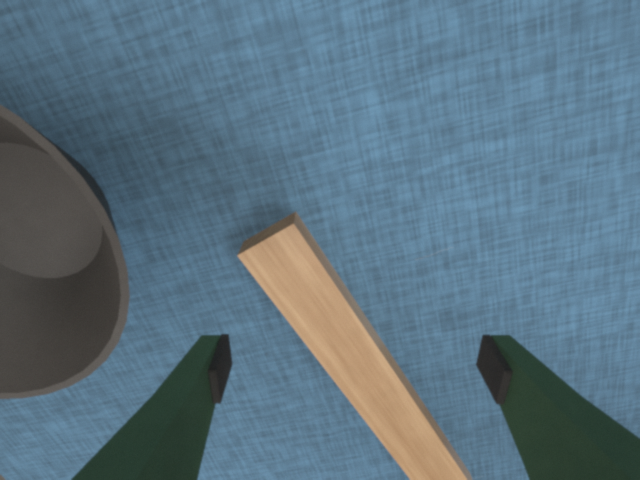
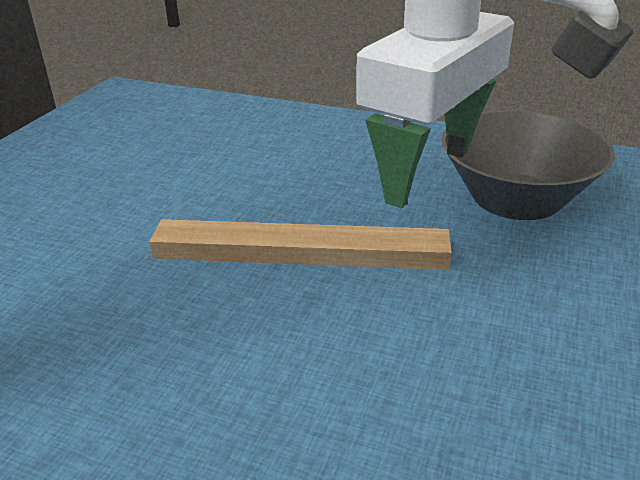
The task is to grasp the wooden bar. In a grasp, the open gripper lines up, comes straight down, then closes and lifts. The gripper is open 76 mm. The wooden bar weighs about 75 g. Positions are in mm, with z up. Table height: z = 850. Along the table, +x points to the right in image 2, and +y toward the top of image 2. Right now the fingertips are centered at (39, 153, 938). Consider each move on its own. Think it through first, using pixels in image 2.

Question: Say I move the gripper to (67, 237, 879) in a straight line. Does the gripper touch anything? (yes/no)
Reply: Path of the gripper's tip: (428, 177) to (443, 189)
Height above the table: 88 mm to 29 mm
After 64 mm, a finger hits the bowl at (461, 165).
Answer: yes

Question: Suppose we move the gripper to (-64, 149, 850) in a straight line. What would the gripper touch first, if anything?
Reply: Path of the gripper's tip: (428, 177) to (283, 285)
Height above the table: 88 mm to 0 mm
After 110 mm, a finger hits the wooden bar at (333, 239).
Answer: The wooden bar

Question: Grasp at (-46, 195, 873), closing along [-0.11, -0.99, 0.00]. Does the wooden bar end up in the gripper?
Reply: Open fingertips: (301, 253) and (312, 200)
Their height above the table: 23 mm
Way in: clear.
Between the pads: nothing. They close 7 mm short of it.
Answer: No

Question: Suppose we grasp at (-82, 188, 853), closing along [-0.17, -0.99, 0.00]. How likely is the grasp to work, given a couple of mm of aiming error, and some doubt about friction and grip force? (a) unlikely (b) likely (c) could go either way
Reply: Open fingertips: (251, 281) and (274, 226)
Their height above the table: 3 mm
Way in: clear.
The fingers overlap it by 14 mm from their tips.
Width at the pads: 33 mm
Once gripped, the pads press on it about 5° from head-on.
Weight: about 75 g
Center of mass: (300, 243), 28 mm horizontally from the middle of where it's gripped
The pads can hold that.
Answer: b

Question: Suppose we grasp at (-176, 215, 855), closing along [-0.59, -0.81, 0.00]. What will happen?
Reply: Open fingertips: (116, 255) and (186, 212)
Their height above the table: 5 mm
Way in: clear.
The fingers overlap it by 11 mm from their tips.
They only catch its edge, so the first finger pushes it aside.
Answer: A finger catches its edge, and pushes it aside.

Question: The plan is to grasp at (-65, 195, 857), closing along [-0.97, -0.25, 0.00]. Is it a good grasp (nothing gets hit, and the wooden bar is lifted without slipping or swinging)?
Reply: Open fingertips: (238, 250) and (330, 235)
Their height above the table: 7 mm
Way in: a finger hits the wooden bar at (235, 245).
Answer: No.
